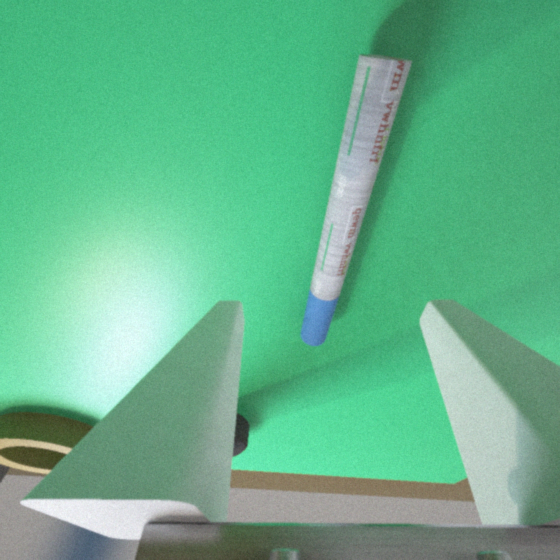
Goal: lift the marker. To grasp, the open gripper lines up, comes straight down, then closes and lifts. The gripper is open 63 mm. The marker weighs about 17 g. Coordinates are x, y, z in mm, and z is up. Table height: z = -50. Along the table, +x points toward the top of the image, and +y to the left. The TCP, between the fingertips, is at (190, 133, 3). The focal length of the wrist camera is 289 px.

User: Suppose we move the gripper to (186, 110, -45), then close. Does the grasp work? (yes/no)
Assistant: yes
